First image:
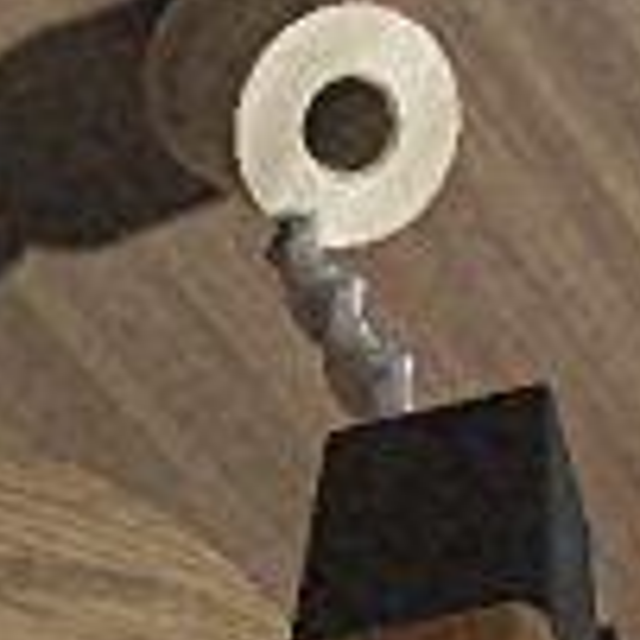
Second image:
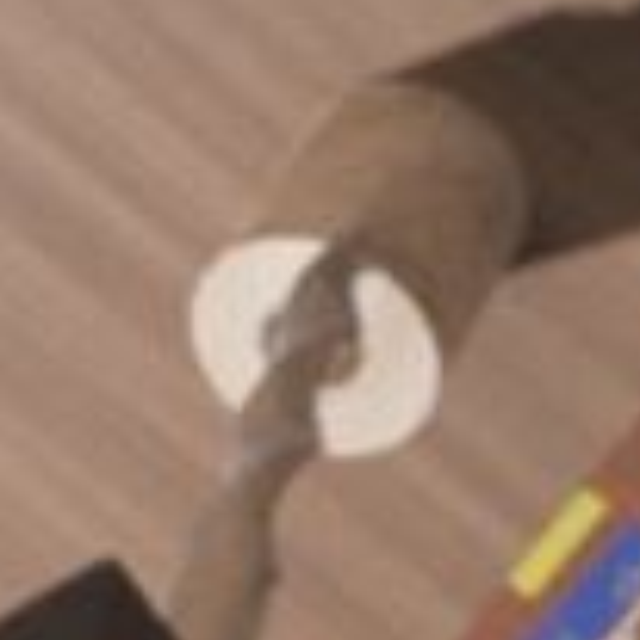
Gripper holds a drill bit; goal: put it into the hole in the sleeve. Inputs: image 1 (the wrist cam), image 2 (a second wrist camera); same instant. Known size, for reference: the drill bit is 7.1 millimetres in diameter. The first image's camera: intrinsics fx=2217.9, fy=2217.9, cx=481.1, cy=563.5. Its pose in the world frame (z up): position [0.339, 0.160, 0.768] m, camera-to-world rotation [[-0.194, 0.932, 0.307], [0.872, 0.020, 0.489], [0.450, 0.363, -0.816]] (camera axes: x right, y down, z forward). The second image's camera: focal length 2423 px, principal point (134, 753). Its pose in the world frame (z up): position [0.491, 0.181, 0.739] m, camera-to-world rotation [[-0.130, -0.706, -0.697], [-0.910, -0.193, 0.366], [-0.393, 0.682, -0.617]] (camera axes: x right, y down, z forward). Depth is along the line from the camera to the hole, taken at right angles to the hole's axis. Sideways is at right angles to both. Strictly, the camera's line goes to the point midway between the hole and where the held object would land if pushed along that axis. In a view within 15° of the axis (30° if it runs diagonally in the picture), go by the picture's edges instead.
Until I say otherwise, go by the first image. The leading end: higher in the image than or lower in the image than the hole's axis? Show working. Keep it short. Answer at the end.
Leading end at (294, 237), hole at (350, 127)
Gap along the axis ≈ 0.9 mm
Pushed straight in, it lands at (290, 235)
Its miss has a component of 123.5 px toward the bottom of the picture
Scale that way ≈ 10.71 px/mm
Offset = 123.5 / 10.71 = 11.5 mm
Answer: Lower

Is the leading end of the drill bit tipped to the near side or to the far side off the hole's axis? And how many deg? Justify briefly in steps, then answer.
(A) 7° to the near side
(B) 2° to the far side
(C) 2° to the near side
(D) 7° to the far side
Leading end at (294, 237)
30 mm back along its center line: (362, 359)
If it were straight, that would be at (431, 325)
The difference has a component of 40.0 px to the near side
At about 10.5 px/mm, that's 40.0 / 10.5 = 3.8 mm
Its tail end leans asin(3.8 / 30) = 7° that way, so its leading end points to the far side
Answer: D

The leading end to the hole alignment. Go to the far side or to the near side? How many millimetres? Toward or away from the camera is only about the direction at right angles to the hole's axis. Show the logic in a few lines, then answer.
The first image: leading end at (294, 237), hole at (350, 127)
The second image: leading end at (346, 257), hole at (312, 350)
Let g be the gap along the axis, d the offset away from the first image's camera, and s the offset downward in the first image
s ≈ 11.5 mm
In the first image it looks -0.3 mm out along the axis: 0.45 g + 0.89 d - 0.05 s = -0.3
In the second image it looks -8.0 mm out along the axis: 0.66 g + 0.11 d - 0.74 s = -8.0
Solving: g = 0.8 mm, d = -0.1 mm
Answer: 0.1 mm to the far side
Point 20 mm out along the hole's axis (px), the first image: (443, 174)
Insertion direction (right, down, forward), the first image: [-0.45, -0.36, 0.82]
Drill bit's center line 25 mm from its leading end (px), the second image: (290, 409)
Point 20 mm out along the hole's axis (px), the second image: (228, 489)
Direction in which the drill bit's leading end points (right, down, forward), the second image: [0.23, -0.62, 0.75]
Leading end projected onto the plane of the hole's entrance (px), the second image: (349, 251)

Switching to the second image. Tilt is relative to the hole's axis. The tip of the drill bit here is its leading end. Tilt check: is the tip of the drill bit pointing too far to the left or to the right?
left

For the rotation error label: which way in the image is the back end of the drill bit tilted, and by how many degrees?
Right, 6°
